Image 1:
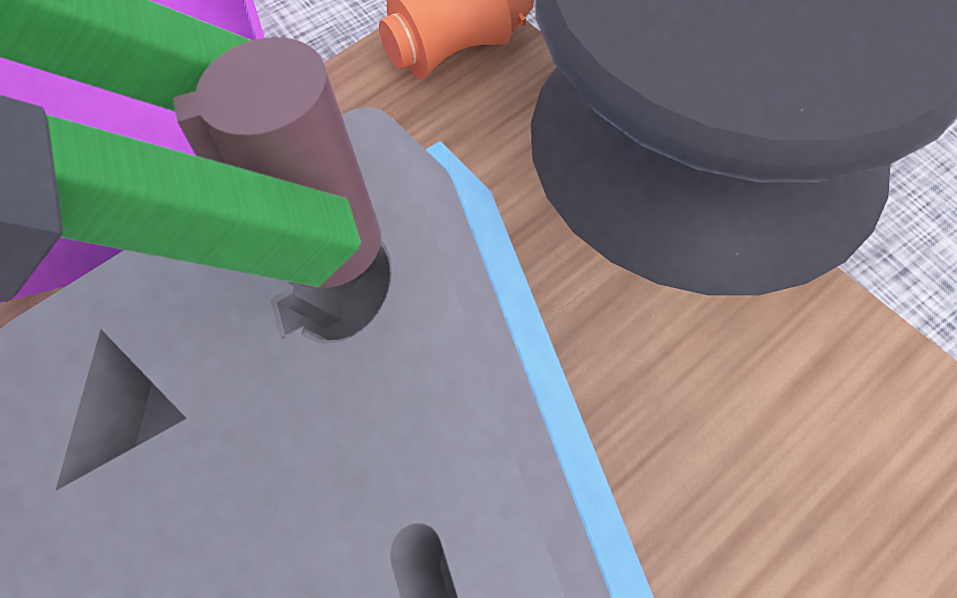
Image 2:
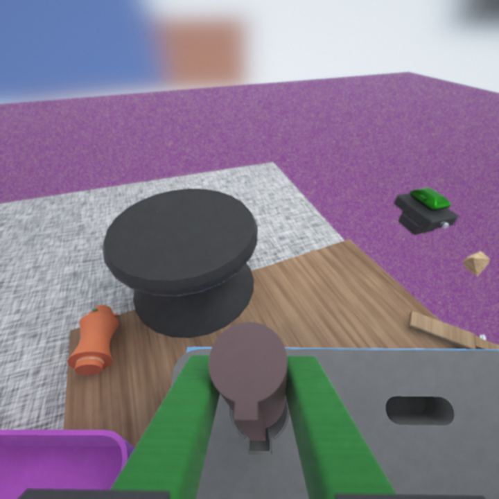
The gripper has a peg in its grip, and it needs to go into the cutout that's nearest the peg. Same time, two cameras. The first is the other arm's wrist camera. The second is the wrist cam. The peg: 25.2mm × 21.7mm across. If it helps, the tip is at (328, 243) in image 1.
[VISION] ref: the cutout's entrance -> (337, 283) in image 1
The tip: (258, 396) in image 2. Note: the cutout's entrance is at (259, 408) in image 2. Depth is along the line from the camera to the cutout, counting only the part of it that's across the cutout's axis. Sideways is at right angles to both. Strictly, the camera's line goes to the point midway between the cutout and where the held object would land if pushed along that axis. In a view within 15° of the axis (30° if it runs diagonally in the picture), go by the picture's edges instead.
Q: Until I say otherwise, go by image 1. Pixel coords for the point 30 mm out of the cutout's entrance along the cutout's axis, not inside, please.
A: (249, 230)

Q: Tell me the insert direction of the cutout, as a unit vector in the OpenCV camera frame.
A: [0.43, 0.32, 0.84]

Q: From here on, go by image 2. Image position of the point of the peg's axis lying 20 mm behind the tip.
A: (254, 383)

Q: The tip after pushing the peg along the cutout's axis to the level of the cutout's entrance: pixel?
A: (257, 391)

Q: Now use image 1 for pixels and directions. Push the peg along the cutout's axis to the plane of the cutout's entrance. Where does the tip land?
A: (362, 265)

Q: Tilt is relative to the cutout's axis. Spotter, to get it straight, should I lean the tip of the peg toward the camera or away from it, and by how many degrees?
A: Toward the camera, 8°

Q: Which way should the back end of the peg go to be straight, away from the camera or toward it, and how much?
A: Away from the camera, 8 degrees.

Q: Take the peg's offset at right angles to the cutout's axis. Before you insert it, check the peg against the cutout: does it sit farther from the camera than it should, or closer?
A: Closer

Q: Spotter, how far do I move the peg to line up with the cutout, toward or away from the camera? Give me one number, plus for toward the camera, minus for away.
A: -3.1 mm

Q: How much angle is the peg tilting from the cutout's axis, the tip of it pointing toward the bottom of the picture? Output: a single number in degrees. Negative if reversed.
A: 20
